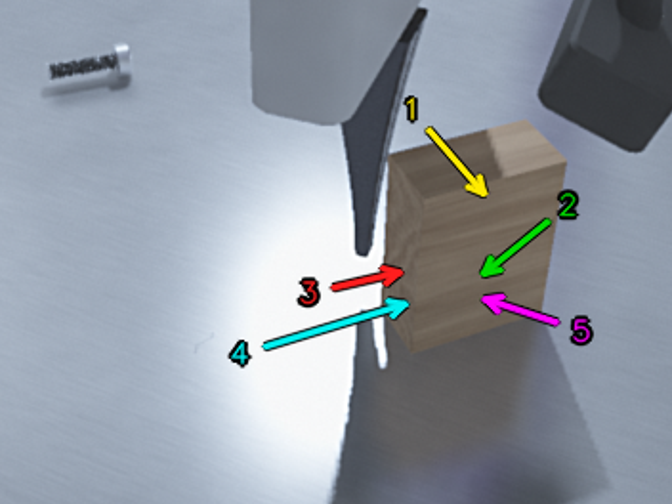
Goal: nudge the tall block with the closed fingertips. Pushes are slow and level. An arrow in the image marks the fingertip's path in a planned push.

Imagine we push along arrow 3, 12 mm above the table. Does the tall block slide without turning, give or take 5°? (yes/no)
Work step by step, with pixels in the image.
The push goes from [333, 287] to [399, 272].
In the image, it goes mostly right.
The center of mass is at [468, 236]. Projected to the push's height, it's at [463, 284].
The push's line passes above the center of mass.
Pushing right, above the center of mass, turns it clockwise.
Answer: no
